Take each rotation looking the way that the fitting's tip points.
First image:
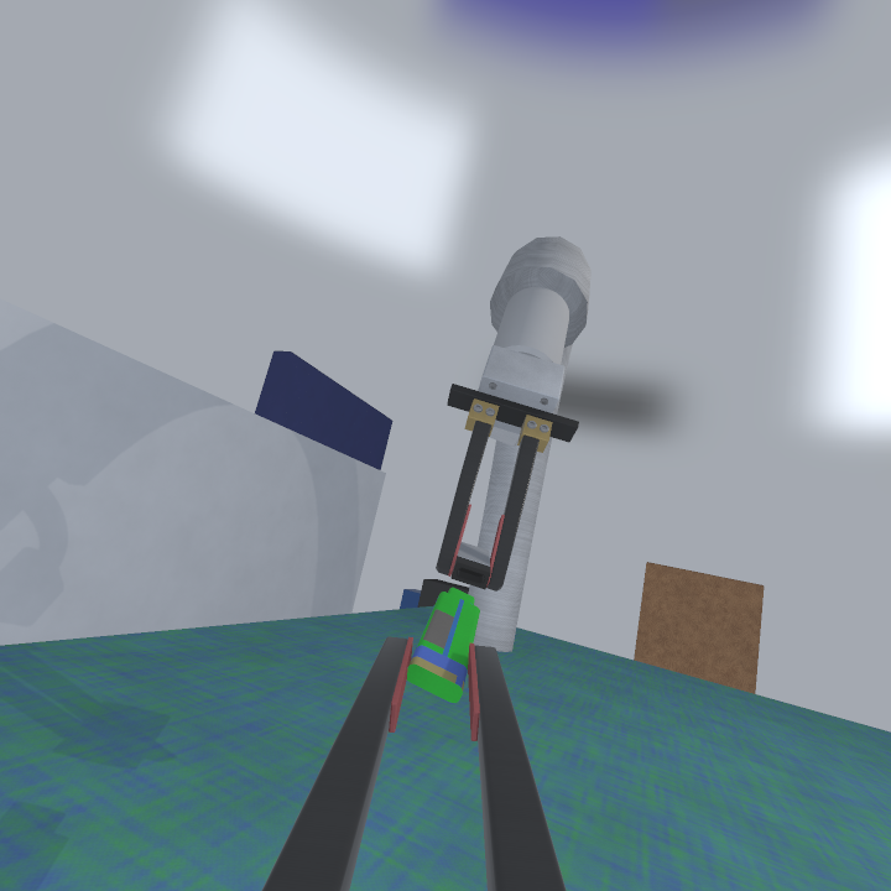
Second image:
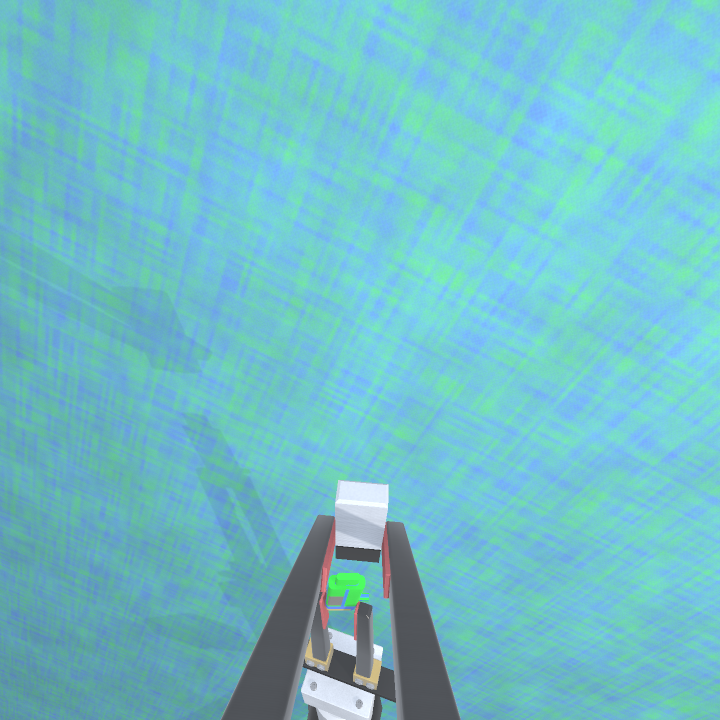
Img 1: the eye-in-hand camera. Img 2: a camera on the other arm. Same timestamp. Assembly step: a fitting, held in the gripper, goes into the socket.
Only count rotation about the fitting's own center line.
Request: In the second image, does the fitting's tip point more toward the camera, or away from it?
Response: Toward
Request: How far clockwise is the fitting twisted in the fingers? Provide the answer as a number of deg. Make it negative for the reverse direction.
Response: 18
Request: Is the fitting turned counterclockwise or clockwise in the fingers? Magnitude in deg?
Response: Clockwise, 18°
